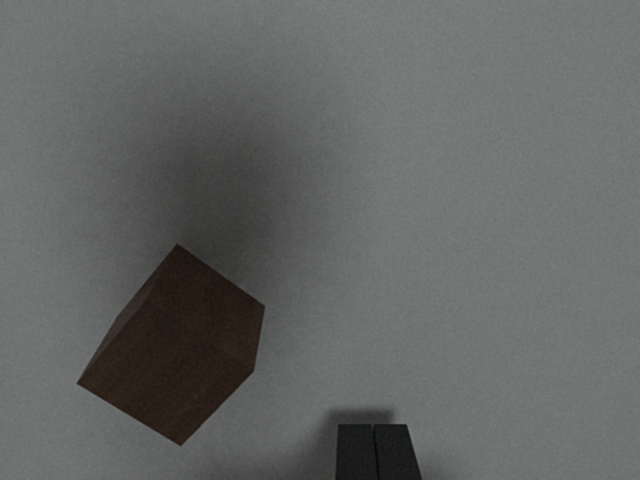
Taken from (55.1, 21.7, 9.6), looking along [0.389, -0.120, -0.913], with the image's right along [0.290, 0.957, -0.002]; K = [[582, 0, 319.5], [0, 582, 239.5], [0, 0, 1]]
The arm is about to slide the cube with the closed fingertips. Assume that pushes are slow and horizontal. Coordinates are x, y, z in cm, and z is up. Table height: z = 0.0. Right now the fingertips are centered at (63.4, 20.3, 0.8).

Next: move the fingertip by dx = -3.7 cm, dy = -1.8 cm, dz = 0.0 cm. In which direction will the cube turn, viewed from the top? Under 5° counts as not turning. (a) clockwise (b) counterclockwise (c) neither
b

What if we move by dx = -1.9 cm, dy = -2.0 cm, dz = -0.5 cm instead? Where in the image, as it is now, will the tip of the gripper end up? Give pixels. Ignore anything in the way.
(248, 379)
